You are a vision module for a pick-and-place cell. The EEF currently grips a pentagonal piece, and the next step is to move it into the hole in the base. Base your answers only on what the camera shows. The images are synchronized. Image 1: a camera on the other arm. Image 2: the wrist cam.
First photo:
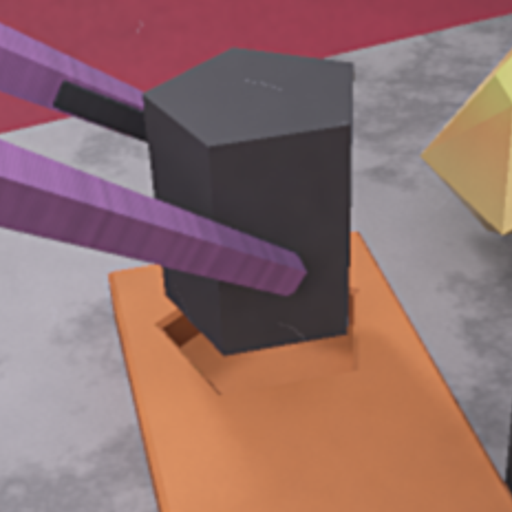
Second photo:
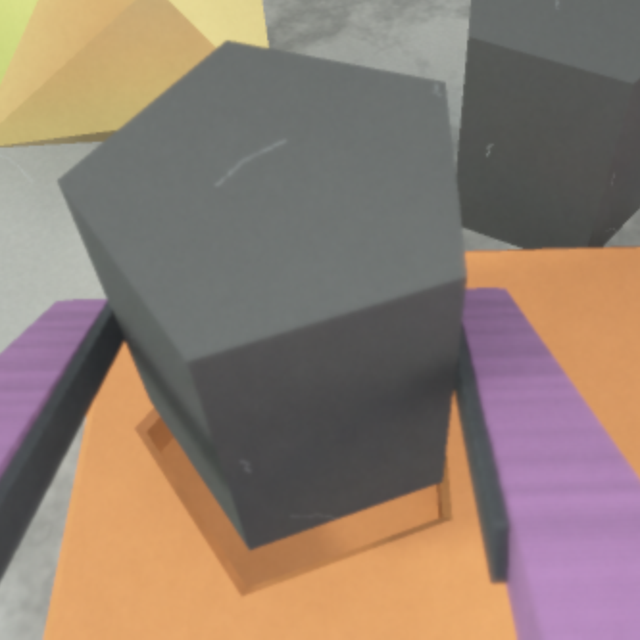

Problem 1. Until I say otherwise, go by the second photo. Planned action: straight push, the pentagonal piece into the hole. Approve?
Yes. It's lined up and straight, so slide it straight in.
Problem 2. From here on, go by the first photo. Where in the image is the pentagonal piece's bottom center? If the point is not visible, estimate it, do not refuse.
(265, 296)
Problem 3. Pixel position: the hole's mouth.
(266, 326)
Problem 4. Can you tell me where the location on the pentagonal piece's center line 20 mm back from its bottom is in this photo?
(261, 197)
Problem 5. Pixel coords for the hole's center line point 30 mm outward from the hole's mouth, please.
(260, 180)
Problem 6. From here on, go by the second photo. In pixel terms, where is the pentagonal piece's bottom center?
(308, 395)
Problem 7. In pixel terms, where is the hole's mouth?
(305, 423)
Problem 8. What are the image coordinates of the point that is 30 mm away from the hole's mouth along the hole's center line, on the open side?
(284, 282)
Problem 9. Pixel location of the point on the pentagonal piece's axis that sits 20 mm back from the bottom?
(294, 299)
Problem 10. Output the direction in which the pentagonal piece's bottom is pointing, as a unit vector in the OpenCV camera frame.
[0.01, 0.65, 0.76]
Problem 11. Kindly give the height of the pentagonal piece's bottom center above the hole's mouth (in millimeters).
7.1
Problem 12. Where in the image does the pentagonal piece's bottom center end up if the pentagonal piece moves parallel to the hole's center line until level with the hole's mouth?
(312, 423)
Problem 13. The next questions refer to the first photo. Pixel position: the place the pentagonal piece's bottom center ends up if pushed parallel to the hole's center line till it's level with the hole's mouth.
(267, 328)
